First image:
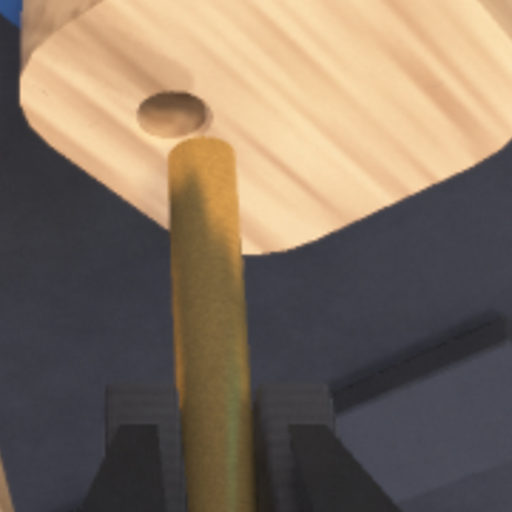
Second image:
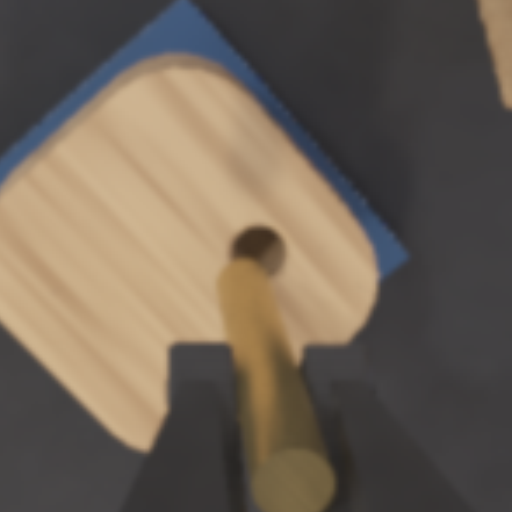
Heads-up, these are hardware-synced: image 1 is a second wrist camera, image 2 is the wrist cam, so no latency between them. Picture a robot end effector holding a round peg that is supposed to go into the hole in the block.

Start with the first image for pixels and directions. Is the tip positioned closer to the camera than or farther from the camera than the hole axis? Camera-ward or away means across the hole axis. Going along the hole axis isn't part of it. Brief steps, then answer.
The first image: tip at (201, 159), hole at (171, 119)
The second image: tip at (243, 285), hole at (259, 253)
Let g be the gap along the axis, d the offset away from the first image's camera, and s the offset to the right in the first image
s ≈ 3.1 mm
In the first image it looks 4.3 mm out along the axis: 0.76 g + 0.66 d - 0.01 s = 4.3
In the second image it looks 3.4 mm out along the axis: 0.29 g - 0.93 d - 0.22 s = 3.4
Solving: g = 7.5 mm, d = -2.1 mm
Answer: Closer
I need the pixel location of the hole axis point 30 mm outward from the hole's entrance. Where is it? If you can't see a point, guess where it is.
(180, 347)
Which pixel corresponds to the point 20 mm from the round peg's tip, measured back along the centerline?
(209, 315)
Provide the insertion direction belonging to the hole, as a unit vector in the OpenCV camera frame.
[0.00, -0.90, 0.44]
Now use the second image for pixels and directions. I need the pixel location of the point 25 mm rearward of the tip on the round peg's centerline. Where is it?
(260, 351)
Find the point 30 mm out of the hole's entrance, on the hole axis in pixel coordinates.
(283, 324)
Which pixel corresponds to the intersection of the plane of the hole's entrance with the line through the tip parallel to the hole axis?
(239, 269)
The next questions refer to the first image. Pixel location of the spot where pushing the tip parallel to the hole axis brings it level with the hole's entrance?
(198, 105)
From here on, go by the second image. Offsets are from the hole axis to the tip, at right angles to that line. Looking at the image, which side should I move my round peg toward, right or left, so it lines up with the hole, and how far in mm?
Right, 3.4 mm
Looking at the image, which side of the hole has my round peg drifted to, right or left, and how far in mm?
Left, 3.4 mm
